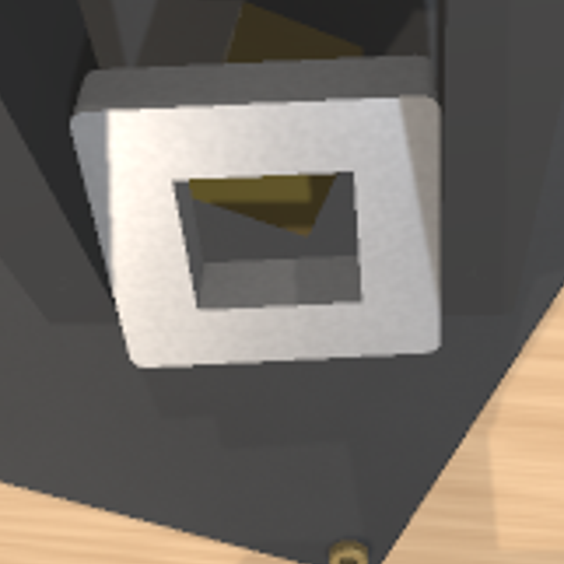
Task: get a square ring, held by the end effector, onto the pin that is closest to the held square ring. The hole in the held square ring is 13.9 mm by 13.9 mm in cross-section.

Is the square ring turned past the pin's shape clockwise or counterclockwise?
counterclockwise

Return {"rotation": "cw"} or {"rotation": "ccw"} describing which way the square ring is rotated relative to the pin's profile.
{"rotation": "ccw"}

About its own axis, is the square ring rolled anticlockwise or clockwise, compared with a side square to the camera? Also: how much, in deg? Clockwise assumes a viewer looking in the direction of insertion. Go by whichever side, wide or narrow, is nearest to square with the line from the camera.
anticlockwise, 8°

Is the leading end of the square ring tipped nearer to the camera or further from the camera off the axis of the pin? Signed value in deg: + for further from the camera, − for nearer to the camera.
-4

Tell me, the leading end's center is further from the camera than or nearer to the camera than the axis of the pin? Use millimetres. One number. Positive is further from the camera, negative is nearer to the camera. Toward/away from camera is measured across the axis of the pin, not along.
-1

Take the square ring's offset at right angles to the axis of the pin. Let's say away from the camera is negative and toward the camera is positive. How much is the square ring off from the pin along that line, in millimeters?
+1 mm
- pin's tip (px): (266, 162)
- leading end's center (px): (274, 197)
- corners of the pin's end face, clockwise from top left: (221, 80), (358, 130), (307, 237), (178, 193)
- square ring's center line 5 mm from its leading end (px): (272, 236)
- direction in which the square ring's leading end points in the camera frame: [-0.05, -0.64, 0.77]
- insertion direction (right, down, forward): [0.00, -0.57, 0.82]
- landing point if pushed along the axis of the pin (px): (282, 154)
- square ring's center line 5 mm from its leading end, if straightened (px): (269, 232)
